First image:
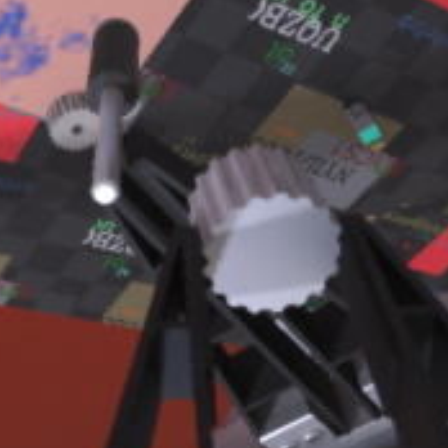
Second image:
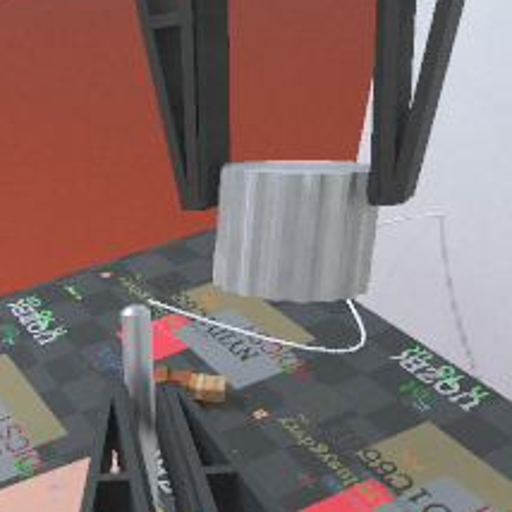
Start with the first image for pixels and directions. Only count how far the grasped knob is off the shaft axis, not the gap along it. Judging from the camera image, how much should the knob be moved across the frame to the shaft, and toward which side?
27.3 mm toward the left

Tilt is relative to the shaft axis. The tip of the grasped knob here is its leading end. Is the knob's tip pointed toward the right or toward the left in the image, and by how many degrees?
Toward the left, 4.9°

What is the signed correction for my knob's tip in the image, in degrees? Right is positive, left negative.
4.9°

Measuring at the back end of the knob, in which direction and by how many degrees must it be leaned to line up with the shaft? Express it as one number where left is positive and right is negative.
+4.9°
